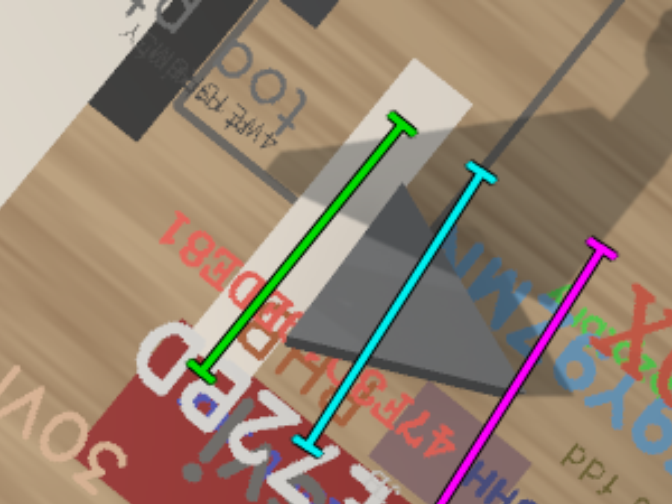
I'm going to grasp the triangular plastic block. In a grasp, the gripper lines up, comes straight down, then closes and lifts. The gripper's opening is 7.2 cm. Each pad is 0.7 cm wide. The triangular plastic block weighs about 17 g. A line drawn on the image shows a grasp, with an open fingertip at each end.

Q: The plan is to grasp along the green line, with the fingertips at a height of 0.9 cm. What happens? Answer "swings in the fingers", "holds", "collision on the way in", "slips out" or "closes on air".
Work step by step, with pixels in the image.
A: Open fingertips: (201, 371) and (402, 124)
Way in: clear.
Between the pads: nothing. They close 0.5 cm to the side of it.
Answer: closes on air
